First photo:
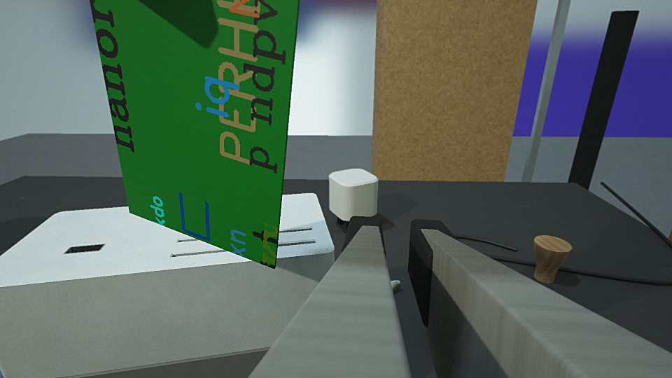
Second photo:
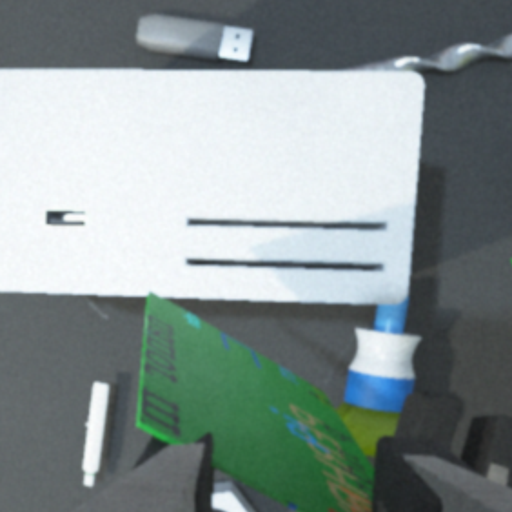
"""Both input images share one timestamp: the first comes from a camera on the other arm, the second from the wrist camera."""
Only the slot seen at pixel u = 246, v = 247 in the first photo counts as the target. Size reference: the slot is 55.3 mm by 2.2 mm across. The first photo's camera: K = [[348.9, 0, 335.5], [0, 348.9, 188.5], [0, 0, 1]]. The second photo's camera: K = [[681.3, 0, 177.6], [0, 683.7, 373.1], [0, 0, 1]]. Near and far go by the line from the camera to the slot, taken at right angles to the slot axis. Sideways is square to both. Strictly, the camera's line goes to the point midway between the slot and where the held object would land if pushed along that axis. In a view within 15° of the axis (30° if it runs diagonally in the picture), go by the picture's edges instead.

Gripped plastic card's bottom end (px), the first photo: [199, 239]
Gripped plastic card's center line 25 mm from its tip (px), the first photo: [194, 170]
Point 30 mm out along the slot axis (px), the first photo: [237, 176]
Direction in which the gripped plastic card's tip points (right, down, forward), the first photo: [-0.15, 0.84, 0.52]
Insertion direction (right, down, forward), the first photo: [0.00, 0.93, 0.37]
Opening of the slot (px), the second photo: [283, 264]
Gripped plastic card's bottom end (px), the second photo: [237, 342]
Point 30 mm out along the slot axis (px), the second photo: [291, 261]
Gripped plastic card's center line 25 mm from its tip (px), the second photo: [249, 373]
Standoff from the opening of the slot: 17.0 mm
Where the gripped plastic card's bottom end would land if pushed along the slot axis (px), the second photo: [238, 337]
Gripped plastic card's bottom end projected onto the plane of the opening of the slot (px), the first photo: [206, 283]
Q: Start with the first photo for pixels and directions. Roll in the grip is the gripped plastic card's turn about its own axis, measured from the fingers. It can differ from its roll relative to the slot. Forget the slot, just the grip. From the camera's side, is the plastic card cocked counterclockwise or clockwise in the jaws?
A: clockwise
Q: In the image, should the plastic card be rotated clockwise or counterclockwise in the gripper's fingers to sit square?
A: counterclockwise
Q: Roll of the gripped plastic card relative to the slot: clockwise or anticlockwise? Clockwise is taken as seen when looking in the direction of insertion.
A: Clockwise
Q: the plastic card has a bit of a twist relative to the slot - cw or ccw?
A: cw
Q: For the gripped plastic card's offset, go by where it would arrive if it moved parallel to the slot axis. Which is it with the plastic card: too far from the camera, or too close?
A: Too close to the camera, 18.7 mm.
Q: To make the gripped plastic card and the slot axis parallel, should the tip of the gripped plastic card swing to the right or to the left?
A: Right
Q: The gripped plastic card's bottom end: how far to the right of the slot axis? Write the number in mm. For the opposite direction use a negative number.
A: -15.2
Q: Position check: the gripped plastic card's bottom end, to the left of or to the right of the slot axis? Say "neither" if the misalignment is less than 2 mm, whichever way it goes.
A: Left
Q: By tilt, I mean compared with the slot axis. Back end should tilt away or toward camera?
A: away
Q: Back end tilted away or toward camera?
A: toward
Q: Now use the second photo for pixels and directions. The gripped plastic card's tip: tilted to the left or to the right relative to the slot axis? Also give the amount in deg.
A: Left, 6.8°
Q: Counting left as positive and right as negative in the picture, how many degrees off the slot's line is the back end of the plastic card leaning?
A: -6.8°
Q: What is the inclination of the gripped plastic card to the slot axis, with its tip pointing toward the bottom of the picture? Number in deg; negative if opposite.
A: -11.3
